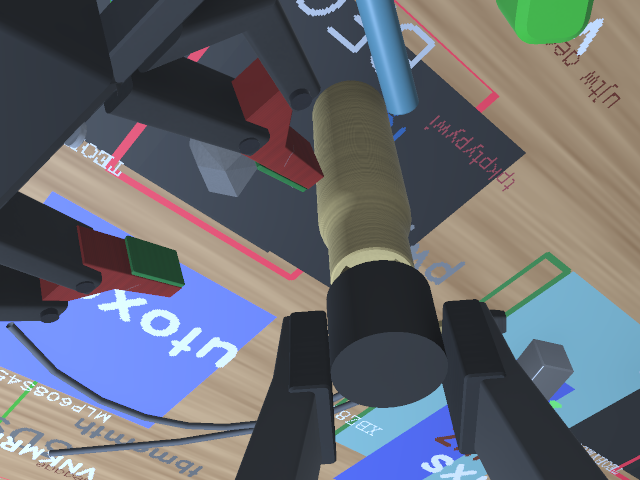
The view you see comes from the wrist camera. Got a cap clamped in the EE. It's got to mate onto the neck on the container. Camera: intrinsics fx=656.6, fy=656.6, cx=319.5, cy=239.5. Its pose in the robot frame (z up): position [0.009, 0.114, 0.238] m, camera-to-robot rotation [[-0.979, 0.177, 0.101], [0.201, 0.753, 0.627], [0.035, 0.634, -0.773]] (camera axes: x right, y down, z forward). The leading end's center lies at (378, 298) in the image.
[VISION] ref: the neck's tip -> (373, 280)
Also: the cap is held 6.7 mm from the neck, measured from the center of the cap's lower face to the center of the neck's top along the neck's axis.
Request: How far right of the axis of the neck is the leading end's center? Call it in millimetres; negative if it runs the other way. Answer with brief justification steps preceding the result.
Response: Leading end at (378, 298), neck at (373, 280)
Gap along the axis ≈ 6.7 mm
Pushed straight on, it lands at (376, 282)
Its miss has a component of 2.3 px right
Scale that way ≈ 3.45 px/mm
Offset = 2.3 / 3.45 = 0.7 mm
Final answer: +0.7
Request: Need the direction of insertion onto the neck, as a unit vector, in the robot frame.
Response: [0.00, 0.00, -1.00]
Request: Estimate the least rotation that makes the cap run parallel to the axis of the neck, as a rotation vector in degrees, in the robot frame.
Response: [0, 0, 0]
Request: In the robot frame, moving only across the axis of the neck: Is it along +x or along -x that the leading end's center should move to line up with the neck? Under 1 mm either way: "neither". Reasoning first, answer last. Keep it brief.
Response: Move right ≈ -0.7 mm, along [-1.00, 0.04, 0.00]
Move farther from the camera ≈ -0.8 mm, along [0.04, 1.00, 0.00]
x: -0.7 × -1.0 + -0.8 × 0.04 = 0.7 mm
Final answer: neither
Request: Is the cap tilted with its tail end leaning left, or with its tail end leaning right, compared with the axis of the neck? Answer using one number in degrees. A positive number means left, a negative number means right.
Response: 0
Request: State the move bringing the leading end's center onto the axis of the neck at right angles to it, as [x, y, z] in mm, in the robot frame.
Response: [0.6, -0.8, 0.0]
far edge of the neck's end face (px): (377, 309)
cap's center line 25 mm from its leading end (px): (388, 368)
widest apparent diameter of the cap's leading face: 105 px
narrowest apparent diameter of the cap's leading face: 74 px
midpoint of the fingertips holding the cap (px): (385, 344)
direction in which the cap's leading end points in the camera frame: [-0.04, -0.63, 0.77]
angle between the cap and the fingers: 6°
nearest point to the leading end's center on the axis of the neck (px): (375, 297)
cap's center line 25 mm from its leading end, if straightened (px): (388, 368)
